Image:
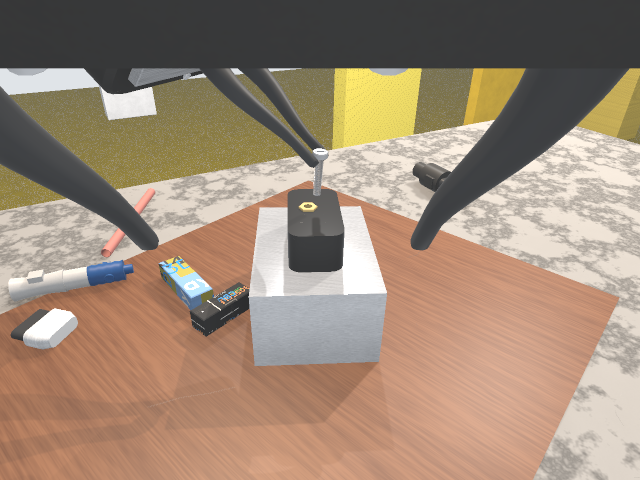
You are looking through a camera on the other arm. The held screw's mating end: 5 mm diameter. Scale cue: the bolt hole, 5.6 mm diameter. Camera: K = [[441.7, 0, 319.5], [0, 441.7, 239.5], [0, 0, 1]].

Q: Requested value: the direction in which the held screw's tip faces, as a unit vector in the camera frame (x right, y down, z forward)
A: [-0.08, 0.81, 0.58]
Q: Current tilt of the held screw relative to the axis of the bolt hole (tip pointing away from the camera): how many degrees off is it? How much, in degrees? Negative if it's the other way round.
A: 4
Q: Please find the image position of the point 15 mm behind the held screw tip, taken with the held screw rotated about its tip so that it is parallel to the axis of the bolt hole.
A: [316, 171]
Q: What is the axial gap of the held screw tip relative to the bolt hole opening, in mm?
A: 9.9
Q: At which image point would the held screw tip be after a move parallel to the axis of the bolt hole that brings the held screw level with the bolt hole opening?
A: [316, 208]
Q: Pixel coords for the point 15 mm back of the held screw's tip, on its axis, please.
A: [318, 172]
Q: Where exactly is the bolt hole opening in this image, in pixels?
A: [308, 206]
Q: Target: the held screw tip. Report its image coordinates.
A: [316, 194]
